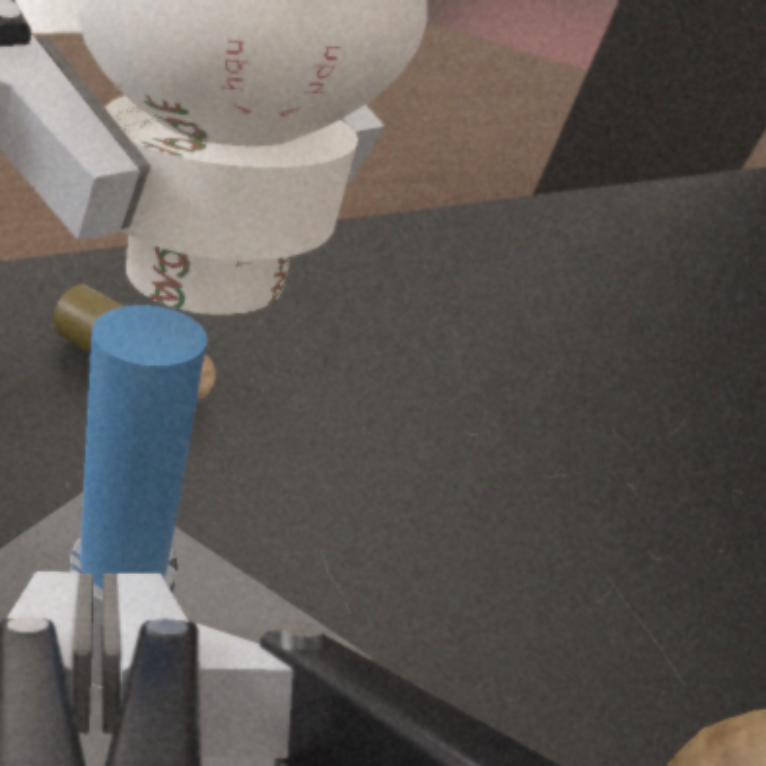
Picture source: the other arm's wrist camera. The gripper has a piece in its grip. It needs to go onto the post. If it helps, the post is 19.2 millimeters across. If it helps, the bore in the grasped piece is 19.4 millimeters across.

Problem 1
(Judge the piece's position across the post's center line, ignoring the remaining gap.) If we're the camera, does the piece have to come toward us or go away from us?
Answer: toward us
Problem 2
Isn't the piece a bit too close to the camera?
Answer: No
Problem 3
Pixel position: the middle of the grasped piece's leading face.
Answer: (204, 276)
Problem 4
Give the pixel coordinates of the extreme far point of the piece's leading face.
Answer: (207, 243)
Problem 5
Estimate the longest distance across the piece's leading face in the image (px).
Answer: 158 px
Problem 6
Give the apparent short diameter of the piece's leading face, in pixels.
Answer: 71 px
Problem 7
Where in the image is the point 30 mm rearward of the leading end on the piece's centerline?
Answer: (236, 74)
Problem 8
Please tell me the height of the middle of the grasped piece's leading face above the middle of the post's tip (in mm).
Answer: 8.6 mm
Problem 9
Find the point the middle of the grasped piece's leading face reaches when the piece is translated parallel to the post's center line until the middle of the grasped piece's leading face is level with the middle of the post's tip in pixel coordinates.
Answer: (197, 322)
